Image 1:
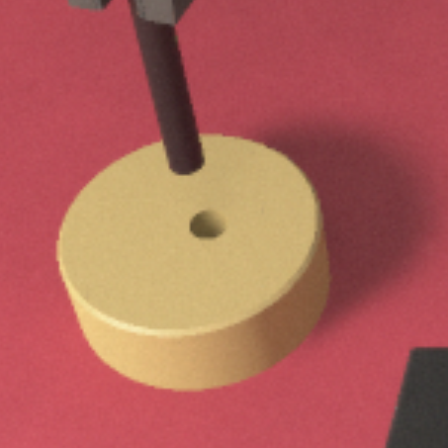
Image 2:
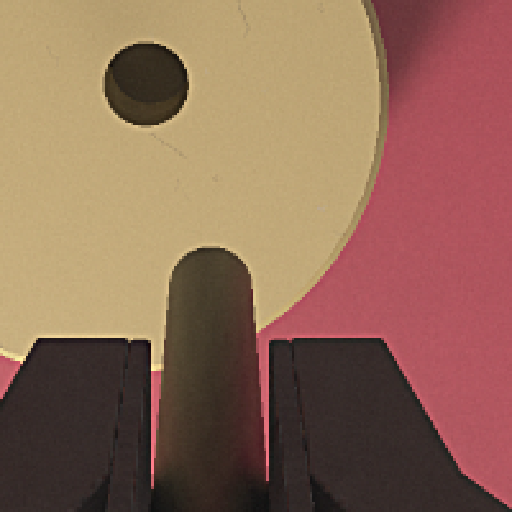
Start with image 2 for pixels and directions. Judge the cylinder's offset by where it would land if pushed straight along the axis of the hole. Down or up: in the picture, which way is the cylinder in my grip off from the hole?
down
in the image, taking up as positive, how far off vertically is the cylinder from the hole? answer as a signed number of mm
-13 mm
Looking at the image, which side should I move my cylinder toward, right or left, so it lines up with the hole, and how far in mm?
Left, 7 mm
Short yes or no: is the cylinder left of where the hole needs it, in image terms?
No
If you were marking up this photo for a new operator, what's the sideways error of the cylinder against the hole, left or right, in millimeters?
Right, 7 mm
